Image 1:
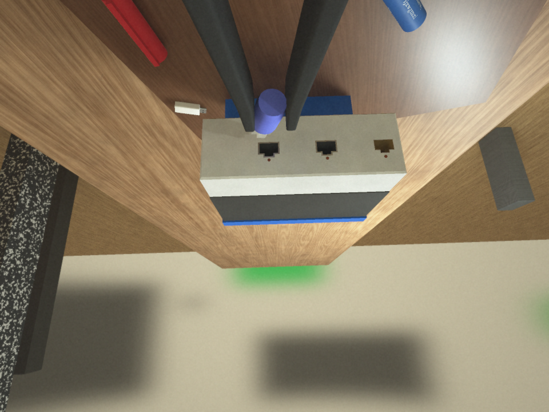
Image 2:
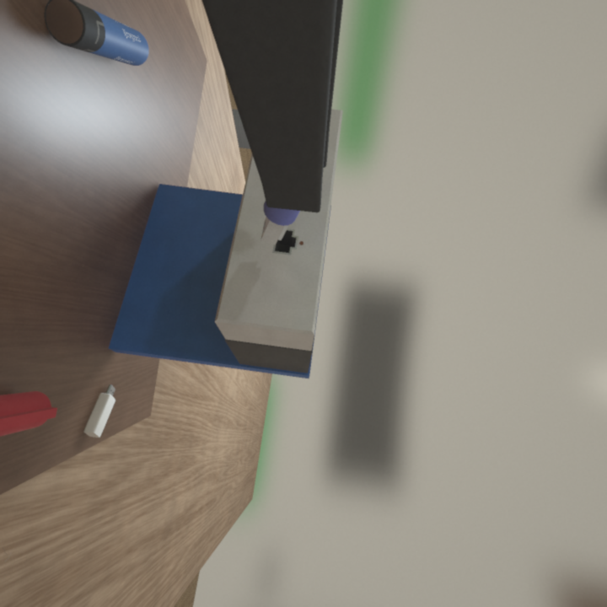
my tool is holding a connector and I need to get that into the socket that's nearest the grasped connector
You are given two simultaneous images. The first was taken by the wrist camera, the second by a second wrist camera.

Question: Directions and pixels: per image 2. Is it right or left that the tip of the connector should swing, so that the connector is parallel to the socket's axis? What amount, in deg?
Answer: right, 19 degrees
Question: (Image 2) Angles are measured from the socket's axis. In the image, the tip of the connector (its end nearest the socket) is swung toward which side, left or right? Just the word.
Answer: left
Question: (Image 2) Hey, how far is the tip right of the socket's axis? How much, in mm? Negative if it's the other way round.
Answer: -6.2
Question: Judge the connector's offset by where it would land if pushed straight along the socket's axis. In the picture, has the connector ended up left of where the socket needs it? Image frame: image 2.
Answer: Yes
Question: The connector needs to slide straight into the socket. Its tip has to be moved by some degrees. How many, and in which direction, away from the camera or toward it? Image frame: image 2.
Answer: 5 degrees, away from the camera.
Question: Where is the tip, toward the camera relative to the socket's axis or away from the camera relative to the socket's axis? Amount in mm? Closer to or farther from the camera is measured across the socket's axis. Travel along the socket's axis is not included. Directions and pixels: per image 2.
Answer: toward, 3.0 mm
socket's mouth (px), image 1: (268, 148)
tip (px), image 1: (260, 129)
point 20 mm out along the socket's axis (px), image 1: (267, 131)
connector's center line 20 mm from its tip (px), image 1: (265, 119)
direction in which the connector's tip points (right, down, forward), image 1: [-0.16, 0.01, 0.99]
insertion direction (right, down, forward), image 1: [0.01, 0.32, 0.95]
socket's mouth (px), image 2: (283, 241)
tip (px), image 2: (269, 232)
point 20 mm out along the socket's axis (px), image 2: (282, 218)
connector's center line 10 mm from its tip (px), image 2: (276, 219)
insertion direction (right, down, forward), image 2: [-0.02, 0.34, 0.94]
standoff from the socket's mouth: 13.8 mm
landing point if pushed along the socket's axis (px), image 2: (271, 247)
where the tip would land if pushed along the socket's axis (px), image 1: (261, 141)
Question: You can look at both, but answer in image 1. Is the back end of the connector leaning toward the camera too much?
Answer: Yes
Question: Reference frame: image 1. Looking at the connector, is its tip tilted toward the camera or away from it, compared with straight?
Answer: away
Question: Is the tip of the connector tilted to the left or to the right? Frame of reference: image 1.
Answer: The tip is tilted to the left.
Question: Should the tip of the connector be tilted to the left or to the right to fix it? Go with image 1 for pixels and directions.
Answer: The tip should be tilted to the right.
